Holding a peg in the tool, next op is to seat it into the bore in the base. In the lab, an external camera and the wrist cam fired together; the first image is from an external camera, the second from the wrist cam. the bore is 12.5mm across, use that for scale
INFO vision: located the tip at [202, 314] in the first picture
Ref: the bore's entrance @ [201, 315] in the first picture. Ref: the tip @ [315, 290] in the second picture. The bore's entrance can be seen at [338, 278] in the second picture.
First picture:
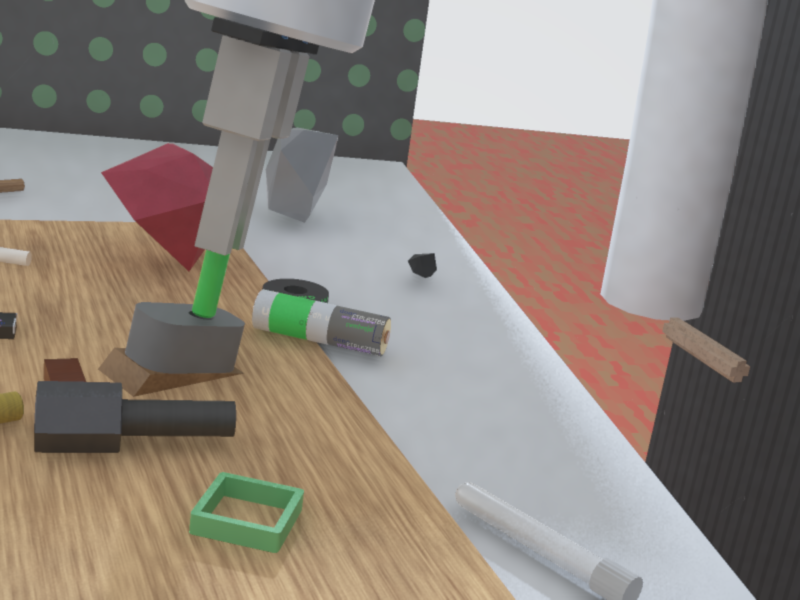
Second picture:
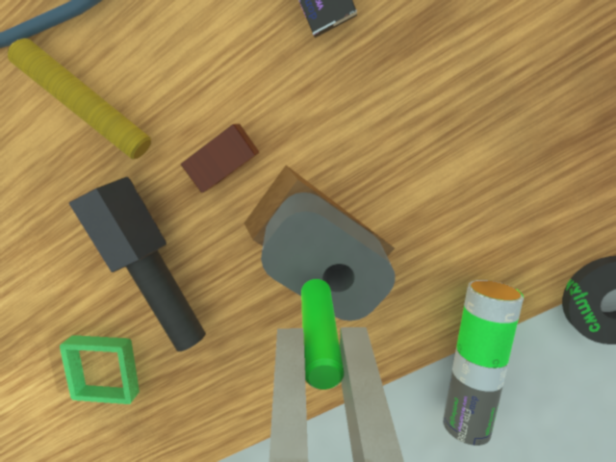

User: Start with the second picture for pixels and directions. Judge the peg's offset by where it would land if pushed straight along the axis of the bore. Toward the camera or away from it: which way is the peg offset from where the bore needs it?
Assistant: Away
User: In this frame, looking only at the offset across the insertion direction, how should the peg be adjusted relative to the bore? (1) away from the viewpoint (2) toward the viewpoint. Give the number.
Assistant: 2
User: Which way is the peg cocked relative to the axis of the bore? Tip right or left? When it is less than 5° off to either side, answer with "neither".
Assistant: neither
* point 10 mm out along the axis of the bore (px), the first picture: [206, 295]
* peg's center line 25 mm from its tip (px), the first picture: [215, 263]
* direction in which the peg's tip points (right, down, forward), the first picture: [-0.26, 0.94, 0.21]
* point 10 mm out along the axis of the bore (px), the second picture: [341, 291]
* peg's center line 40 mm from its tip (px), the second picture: [323, 363]
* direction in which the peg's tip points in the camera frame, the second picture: [-0.03, -0.38, 0.92]
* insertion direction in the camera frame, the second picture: [-0.03, -0.38, 0.92]
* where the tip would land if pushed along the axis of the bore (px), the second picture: [315, 286]
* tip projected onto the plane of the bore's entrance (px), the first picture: [201, 320]
